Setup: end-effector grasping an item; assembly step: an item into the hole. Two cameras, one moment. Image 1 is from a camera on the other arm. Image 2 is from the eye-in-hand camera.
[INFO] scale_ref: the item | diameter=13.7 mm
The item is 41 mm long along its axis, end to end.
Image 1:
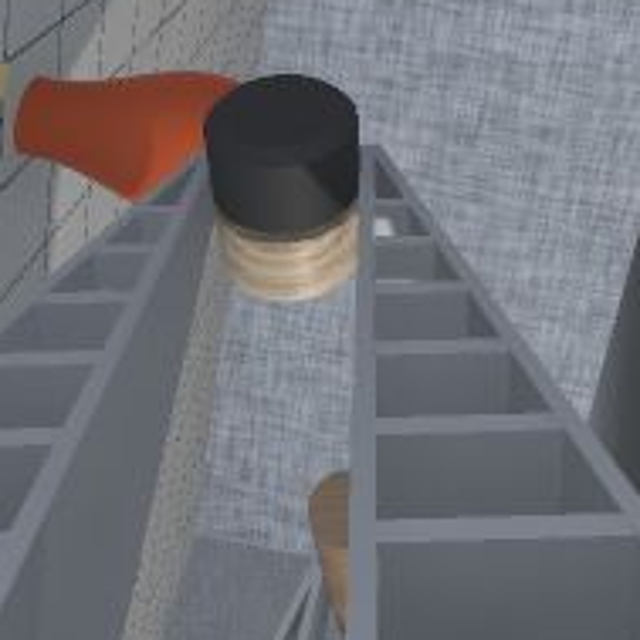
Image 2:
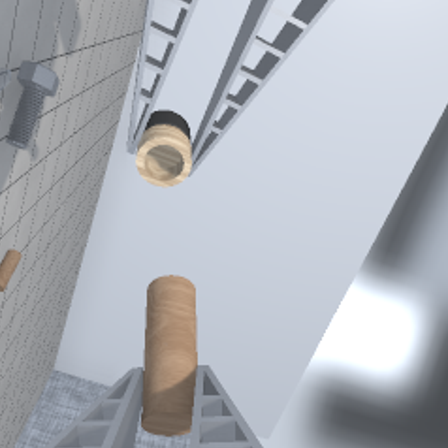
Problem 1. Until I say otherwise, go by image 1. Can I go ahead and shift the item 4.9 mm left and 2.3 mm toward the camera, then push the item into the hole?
Not yet. Swing the item's rear end 4° left and 8° toward the camera, pivoting on its tip. Then make that move, and push it straight in.
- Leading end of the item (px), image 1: (346, 507)
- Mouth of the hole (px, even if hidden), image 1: (293, 248)
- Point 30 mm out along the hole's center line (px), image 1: (306, 392)
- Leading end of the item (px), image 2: (171, 290)
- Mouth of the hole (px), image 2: (163, 163)
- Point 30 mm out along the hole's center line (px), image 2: (162, 210)
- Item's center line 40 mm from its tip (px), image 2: (170, 422)
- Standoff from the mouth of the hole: 63.2 mm
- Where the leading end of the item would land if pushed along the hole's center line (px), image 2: (172, 173)
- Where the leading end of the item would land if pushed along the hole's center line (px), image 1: (326, 233)

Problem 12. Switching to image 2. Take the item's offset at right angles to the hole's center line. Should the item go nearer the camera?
Yes
